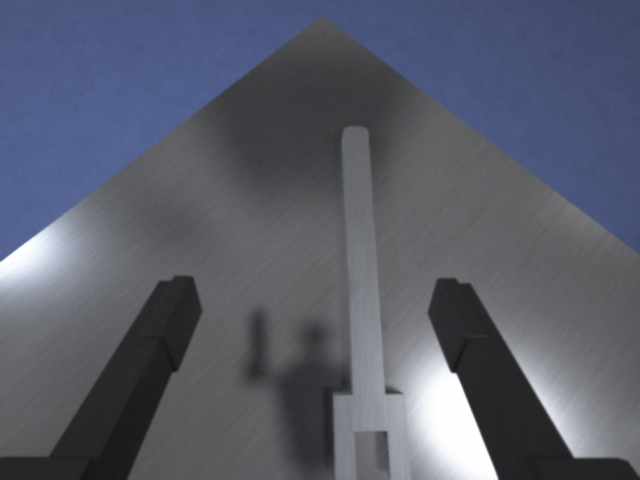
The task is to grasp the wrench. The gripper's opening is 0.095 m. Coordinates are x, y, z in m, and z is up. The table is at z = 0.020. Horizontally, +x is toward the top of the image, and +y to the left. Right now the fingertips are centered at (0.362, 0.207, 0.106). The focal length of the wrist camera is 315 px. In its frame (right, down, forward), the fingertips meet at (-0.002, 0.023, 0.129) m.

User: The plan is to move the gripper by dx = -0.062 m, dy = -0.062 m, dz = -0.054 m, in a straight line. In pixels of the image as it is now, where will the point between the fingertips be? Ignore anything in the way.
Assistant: (434, 426)

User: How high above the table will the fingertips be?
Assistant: 0.032 m

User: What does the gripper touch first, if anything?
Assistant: Nothing
